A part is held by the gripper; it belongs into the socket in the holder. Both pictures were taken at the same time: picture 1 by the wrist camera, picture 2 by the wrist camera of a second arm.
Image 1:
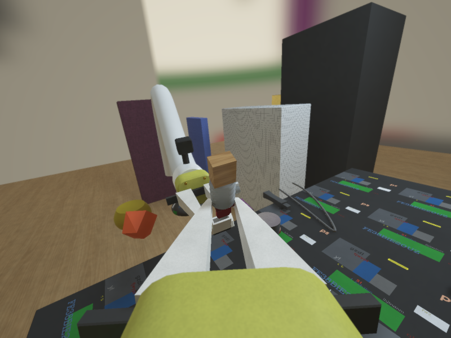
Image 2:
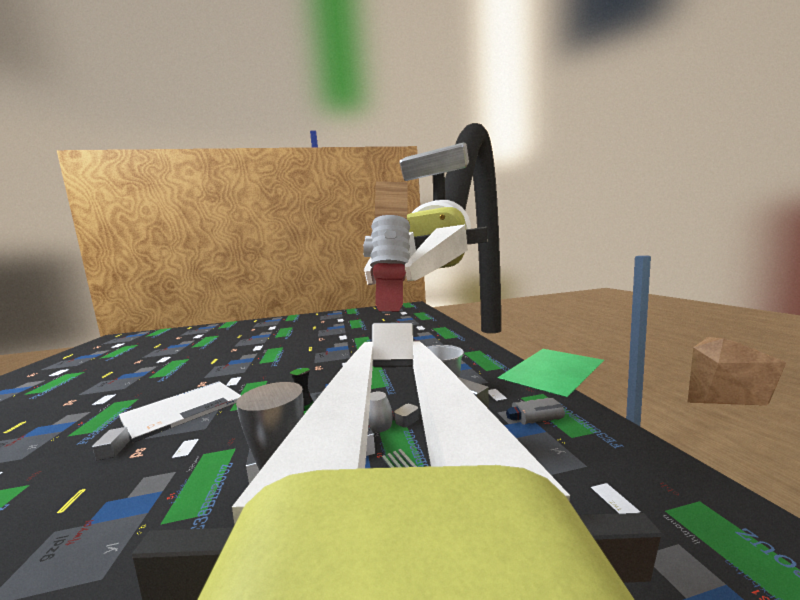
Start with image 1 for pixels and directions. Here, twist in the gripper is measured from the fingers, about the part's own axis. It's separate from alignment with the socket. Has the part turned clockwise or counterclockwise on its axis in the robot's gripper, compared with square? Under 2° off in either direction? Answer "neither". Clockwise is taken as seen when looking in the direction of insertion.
counterclockwise
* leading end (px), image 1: (223, 215)

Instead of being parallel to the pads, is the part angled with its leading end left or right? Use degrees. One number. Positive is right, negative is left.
1

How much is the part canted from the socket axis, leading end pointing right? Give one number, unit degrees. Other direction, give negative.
2

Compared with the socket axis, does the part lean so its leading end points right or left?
right

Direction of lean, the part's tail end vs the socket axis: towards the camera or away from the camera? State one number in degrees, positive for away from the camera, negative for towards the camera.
0

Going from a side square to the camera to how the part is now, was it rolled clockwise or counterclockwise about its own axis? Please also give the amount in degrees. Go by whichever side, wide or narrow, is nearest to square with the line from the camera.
20° counterclockwise
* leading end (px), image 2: (389, 311)
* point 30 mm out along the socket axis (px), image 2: (391, 275)
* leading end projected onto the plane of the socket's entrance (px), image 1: (223, 220)

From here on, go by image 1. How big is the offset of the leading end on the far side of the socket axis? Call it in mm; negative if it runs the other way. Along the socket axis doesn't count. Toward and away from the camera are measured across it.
-2.2

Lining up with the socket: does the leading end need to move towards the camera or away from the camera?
away
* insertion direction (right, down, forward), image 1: [-0.02, 0.73, 0.68]

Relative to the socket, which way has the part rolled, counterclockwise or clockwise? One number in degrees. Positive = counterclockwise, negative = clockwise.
-1
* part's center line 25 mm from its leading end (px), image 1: (223, 202)
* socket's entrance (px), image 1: (220, 218)
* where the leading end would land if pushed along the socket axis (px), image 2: (389, 325)
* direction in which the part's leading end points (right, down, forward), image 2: [-0.01, 0.97, -0.22]
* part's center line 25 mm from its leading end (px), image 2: (389, 271)
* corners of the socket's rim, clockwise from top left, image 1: (212, 219), (227, 213), (229, 217), (214, 223)
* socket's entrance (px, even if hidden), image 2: (392, 324)
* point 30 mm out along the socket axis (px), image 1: (221, 202)

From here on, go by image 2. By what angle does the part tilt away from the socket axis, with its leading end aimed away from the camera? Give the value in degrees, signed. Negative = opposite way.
1

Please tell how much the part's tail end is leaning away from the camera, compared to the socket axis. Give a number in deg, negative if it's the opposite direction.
-1
